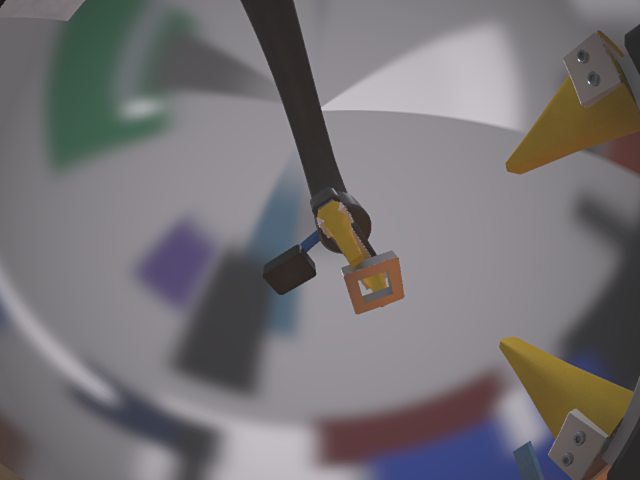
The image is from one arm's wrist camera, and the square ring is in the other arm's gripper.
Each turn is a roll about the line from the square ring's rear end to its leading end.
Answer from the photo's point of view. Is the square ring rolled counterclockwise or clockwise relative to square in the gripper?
clockwise
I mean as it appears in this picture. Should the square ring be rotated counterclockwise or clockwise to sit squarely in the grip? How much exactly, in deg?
counterclockwise, 16°
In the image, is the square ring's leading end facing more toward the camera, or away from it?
toward
